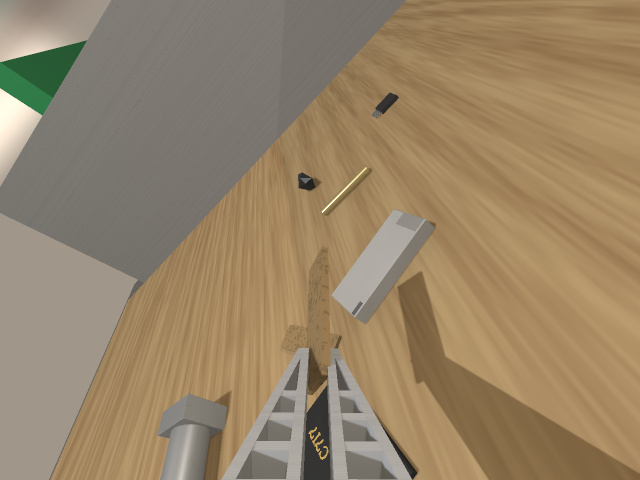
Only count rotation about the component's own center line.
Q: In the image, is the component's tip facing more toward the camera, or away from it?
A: Away

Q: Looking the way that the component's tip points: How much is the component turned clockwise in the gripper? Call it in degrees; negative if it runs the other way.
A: +20

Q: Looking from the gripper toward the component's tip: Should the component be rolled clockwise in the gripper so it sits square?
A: No
